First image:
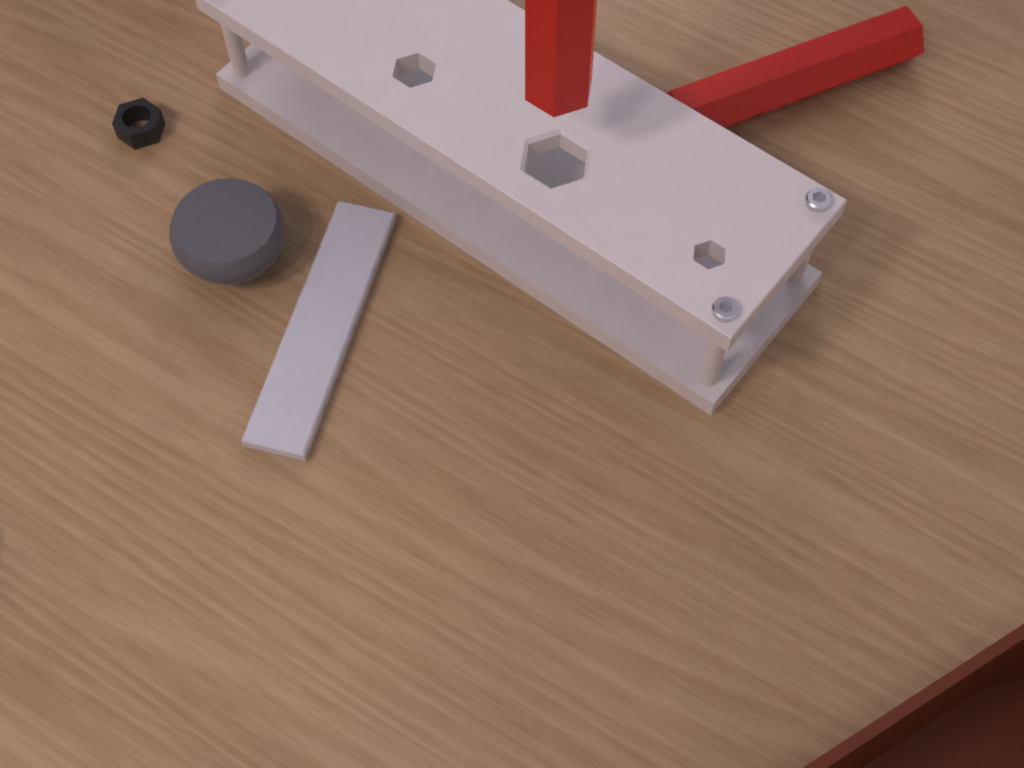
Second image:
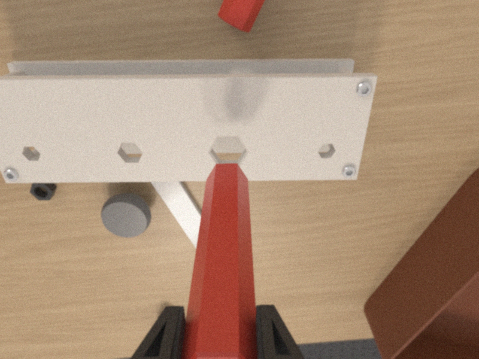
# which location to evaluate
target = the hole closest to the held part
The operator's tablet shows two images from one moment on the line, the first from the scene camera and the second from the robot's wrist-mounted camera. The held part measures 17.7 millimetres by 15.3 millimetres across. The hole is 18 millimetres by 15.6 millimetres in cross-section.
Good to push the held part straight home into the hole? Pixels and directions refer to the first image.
Yes. It's lined up and straight, so push it straight in.
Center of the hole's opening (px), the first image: (555, 158)
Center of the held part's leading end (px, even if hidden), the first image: (558, 91)
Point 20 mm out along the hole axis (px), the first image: (558, 107)
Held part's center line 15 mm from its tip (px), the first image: (560, 48)
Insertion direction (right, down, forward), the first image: [0.00, 0.49, 0.87]
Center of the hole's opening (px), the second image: (228, 151)
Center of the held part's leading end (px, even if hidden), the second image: (227, 178)
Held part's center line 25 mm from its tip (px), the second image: (225, 213)
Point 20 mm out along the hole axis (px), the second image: (227, 171)
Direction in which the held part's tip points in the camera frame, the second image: [-0.01, -0.51, 0.86]
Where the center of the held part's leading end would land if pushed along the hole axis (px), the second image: (228, 151)
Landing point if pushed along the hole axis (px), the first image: (555, 158)

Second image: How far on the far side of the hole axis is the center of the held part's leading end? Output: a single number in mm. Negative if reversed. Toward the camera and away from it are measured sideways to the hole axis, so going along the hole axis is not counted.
0.0

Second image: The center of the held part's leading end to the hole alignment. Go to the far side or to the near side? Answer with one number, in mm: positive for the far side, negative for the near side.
0.0
